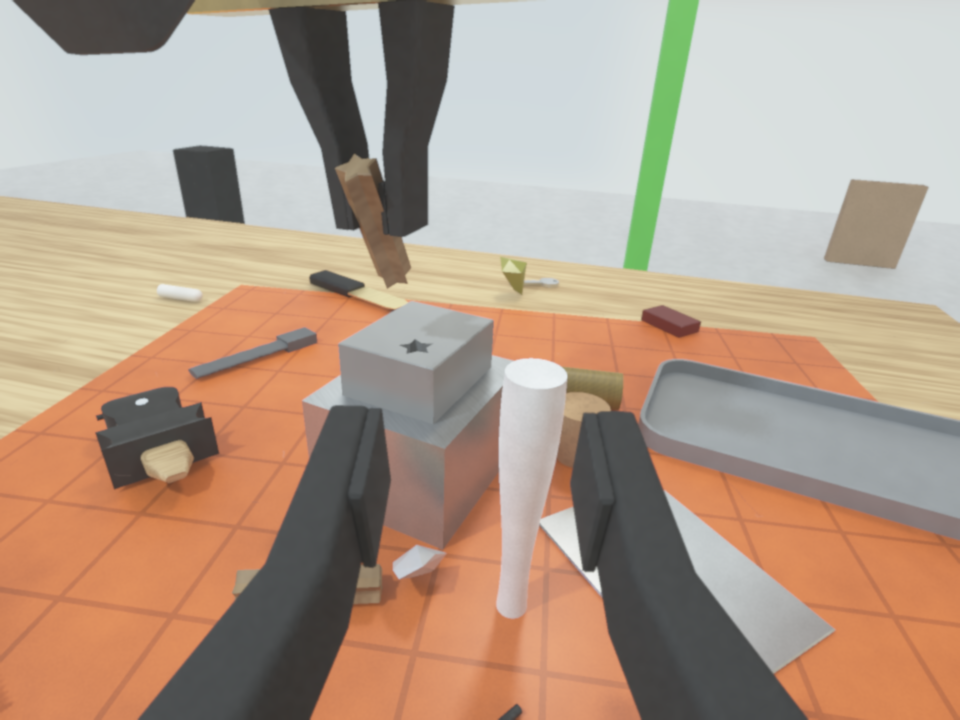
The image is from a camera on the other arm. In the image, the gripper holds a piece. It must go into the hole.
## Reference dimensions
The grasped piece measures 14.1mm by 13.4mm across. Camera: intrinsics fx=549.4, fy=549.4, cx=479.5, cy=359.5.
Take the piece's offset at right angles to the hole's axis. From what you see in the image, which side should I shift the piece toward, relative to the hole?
The right
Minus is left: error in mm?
-7.9 mm
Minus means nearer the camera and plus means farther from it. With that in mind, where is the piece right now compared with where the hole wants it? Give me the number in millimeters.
+6.6 mm
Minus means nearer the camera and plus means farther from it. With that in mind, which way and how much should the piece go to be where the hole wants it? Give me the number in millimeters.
-6.6 mm
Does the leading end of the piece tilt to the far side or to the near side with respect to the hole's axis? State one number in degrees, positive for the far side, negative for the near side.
28
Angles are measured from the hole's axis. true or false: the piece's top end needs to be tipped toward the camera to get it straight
false
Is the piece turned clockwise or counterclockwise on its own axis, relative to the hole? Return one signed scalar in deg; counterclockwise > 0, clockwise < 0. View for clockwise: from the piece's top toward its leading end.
1
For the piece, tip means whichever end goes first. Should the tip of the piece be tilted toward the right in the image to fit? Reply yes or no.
no
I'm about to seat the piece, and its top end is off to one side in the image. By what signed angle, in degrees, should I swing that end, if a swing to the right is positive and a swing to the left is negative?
12°
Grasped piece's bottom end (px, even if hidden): (395, 276)
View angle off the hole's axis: 64°
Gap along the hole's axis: 28.6 mm
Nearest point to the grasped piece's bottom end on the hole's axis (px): (415, 282)
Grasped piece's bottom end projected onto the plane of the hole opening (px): (397, 340)
